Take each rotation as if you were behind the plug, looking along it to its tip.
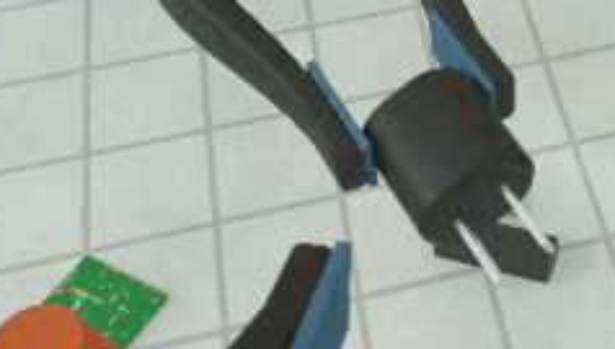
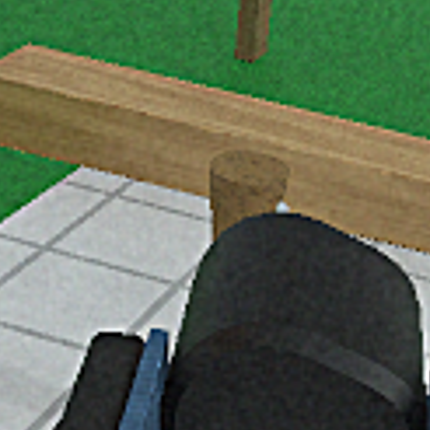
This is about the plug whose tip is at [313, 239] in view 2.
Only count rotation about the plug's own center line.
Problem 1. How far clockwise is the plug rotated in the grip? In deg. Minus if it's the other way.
24
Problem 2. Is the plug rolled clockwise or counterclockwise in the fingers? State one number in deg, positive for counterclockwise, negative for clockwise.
-24
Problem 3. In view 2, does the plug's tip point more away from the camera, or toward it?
away
